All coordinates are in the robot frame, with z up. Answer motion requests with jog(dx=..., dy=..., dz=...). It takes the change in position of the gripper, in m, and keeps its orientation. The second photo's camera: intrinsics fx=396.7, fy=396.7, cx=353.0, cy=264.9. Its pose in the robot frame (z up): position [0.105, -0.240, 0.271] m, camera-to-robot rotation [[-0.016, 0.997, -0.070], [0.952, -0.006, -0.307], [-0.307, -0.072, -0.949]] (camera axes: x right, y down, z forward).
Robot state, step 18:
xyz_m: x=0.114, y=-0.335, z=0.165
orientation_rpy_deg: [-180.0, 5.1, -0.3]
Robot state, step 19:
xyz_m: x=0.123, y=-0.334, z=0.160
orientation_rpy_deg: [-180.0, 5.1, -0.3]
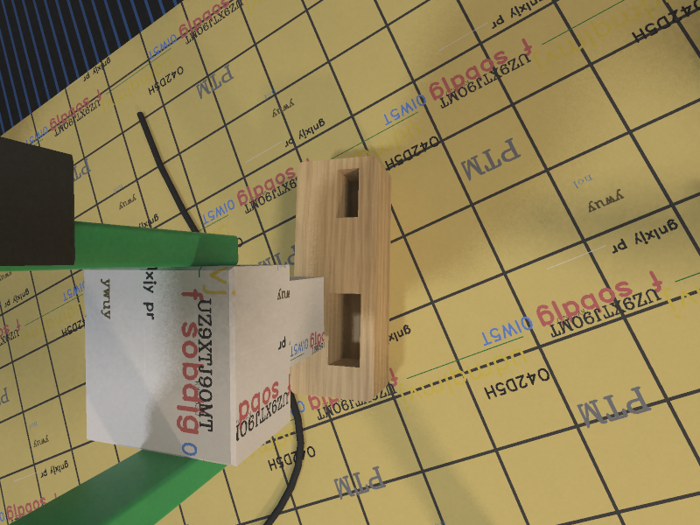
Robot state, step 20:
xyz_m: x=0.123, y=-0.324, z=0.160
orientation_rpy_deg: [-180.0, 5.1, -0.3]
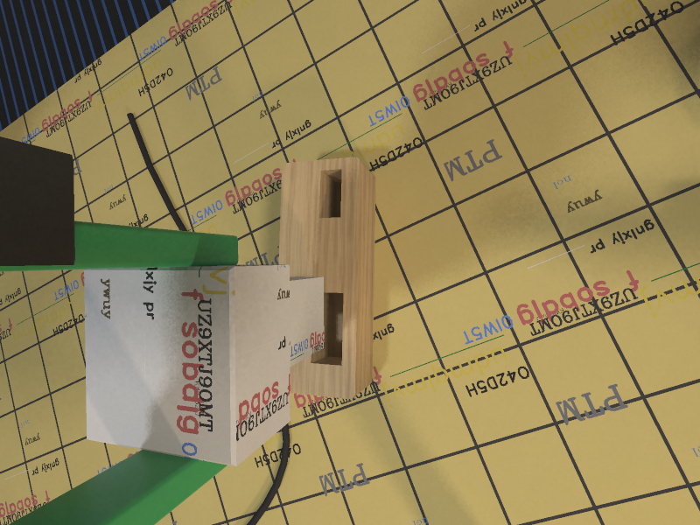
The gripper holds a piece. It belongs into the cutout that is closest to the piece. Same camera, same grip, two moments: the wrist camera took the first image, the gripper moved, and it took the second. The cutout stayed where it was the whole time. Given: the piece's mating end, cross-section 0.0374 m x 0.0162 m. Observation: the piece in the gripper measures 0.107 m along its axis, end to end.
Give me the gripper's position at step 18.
x=0.114, y=-0.335, z=0.165
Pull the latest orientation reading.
[-180.0, 5.1, -0.3]
